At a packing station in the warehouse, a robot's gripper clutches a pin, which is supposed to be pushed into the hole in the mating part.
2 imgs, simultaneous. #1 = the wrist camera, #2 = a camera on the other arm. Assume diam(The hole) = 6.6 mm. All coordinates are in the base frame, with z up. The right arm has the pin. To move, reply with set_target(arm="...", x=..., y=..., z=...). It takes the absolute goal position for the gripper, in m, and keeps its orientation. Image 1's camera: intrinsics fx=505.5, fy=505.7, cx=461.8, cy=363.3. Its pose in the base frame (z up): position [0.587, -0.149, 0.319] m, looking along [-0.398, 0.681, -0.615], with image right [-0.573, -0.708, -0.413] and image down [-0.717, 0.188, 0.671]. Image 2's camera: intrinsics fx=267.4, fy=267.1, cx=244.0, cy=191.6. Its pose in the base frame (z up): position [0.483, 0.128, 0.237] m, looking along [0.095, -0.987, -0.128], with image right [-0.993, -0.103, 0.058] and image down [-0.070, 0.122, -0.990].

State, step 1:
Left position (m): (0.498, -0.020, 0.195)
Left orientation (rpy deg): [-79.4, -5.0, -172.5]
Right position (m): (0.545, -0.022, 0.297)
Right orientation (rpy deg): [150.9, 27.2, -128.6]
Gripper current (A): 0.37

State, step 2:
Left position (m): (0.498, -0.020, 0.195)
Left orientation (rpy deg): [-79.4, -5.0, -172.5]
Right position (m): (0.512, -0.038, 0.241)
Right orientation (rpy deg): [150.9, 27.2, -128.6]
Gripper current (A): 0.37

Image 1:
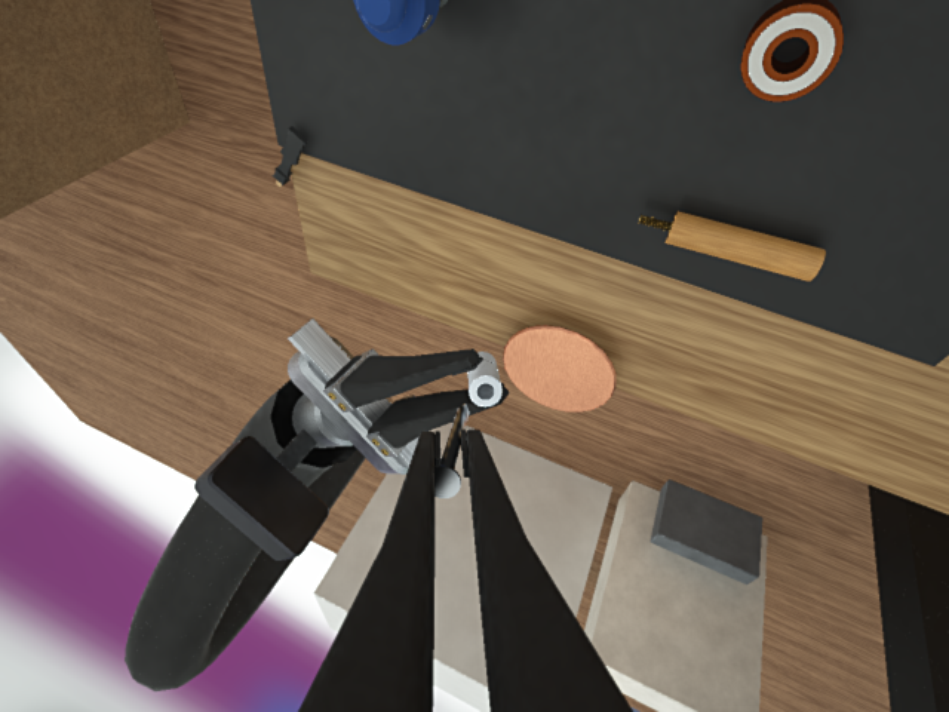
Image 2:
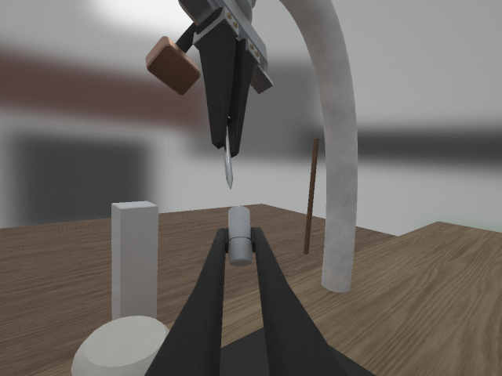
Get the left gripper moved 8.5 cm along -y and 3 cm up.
set_target(arm="left", x=0.498, y=-0.105, z=0.225)
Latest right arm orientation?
[150.9, 27.2, -128.6]
